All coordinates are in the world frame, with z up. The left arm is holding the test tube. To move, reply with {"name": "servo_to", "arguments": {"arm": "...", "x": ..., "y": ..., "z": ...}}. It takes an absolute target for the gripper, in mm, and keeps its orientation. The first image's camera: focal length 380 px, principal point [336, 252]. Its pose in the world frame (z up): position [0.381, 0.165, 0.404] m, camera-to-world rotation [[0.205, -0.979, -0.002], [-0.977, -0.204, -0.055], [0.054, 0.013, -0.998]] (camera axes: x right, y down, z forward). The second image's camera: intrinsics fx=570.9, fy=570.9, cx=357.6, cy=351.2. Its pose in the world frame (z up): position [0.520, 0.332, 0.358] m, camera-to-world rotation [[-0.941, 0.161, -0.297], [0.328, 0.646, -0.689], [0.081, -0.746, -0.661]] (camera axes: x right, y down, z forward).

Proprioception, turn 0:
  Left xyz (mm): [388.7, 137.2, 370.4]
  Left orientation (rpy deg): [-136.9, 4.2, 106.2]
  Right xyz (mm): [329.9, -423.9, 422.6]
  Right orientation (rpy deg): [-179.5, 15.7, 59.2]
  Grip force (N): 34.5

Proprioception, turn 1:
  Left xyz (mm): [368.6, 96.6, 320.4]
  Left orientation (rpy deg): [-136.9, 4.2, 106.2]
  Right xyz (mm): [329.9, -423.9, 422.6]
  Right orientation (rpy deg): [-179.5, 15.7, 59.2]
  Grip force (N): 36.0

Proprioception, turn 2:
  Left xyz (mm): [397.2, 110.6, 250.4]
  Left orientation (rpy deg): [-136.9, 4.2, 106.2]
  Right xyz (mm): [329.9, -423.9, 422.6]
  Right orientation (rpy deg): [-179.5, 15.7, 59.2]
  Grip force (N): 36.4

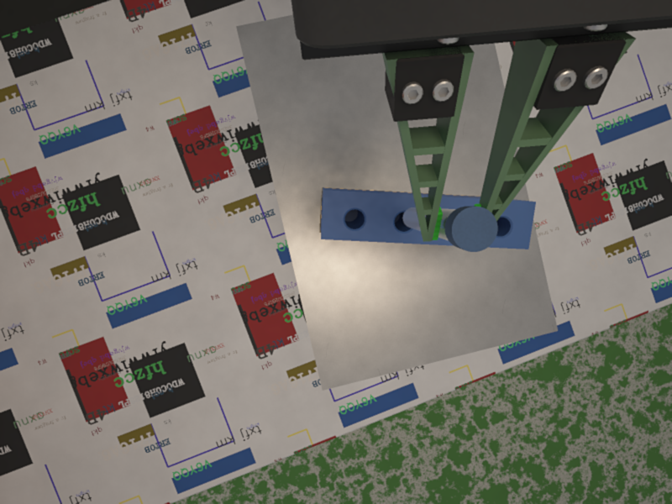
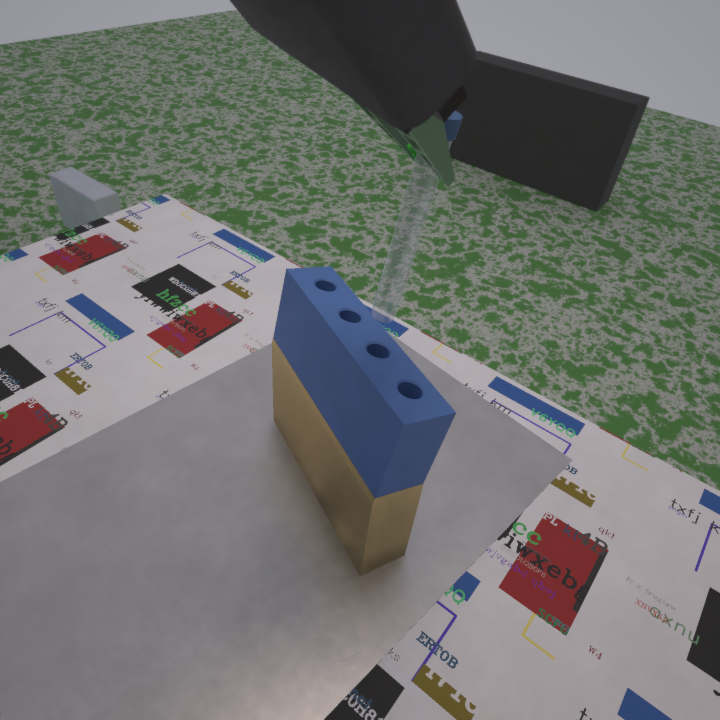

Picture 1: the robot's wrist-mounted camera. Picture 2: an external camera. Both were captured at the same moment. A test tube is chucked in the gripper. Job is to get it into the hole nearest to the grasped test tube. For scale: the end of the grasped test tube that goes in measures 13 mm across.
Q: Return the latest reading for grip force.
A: 36.4 N
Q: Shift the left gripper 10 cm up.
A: {"name": "servo_to", "arguments": {"arm": "left", "x": 397.2, "y": 110.6, "z": 350.4}}
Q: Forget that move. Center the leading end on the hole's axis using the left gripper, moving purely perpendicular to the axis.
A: {"name": "servo_to", "arguments": {"arm": "left", "x": 391.9, "y": 109.1, "z": 249.4}}
